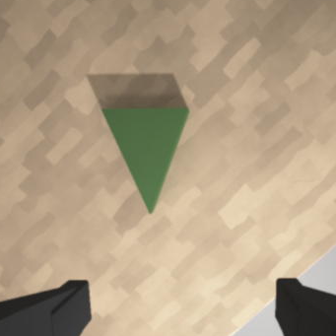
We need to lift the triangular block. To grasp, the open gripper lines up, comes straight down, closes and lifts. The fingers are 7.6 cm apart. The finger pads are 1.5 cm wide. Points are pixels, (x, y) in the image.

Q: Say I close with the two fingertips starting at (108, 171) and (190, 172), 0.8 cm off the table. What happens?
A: It's held firmly, and lifts cleanly.
